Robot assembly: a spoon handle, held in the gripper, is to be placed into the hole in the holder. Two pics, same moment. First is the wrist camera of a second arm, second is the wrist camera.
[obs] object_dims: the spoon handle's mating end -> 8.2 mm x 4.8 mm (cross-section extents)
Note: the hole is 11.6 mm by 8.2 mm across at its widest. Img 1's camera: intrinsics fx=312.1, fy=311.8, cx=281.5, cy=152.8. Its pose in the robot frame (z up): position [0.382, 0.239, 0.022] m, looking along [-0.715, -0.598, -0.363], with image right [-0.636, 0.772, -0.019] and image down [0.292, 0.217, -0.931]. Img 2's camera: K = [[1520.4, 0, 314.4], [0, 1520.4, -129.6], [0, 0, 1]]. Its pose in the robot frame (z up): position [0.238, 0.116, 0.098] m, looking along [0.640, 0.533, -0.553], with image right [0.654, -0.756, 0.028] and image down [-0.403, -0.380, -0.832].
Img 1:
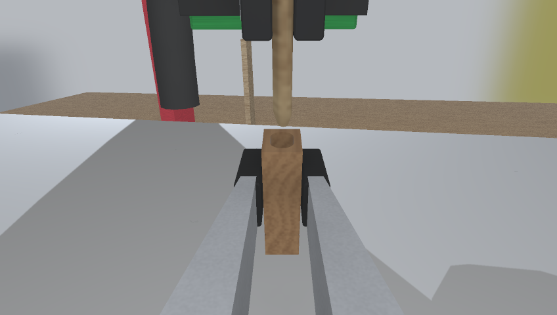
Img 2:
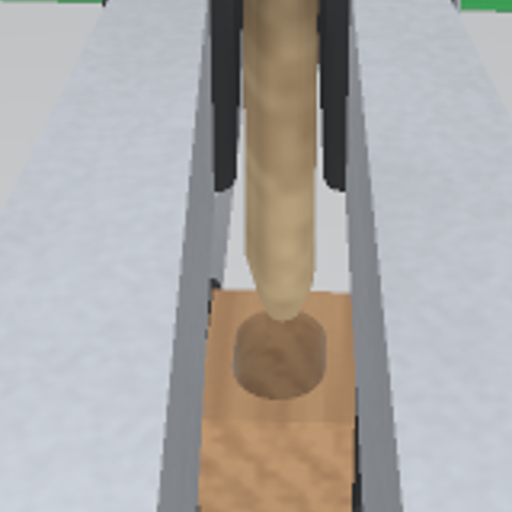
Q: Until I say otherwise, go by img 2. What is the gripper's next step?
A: Roll the spoon handle 22° clockwise, as seen from its rear end. Then guide it straight in.
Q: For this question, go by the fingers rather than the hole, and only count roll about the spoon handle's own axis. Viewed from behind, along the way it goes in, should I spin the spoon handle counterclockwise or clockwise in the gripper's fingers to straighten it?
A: clockwise
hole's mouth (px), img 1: (282, 139)
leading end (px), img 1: (282, 123)
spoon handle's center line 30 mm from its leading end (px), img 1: (282, 27)
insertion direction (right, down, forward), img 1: [0.00, 0.86, 0.51]
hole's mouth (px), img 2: (280, 352)
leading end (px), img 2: (279, 302)
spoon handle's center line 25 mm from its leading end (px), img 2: (280, 53)
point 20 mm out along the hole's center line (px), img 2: (280, 164)
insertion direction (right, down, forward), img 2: [-0.01, 0.91, 0.41]
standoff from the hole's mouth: 5.9 mm
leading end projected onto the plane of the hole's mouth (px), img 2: (279, 355)
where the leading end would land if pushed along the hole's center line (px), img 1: (282, 139)
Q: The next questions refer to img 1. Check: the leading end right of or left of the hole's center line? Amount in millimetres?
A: right, 0.1 mm
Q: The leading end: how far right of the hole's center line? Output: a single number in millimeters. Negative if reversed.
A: 0.1
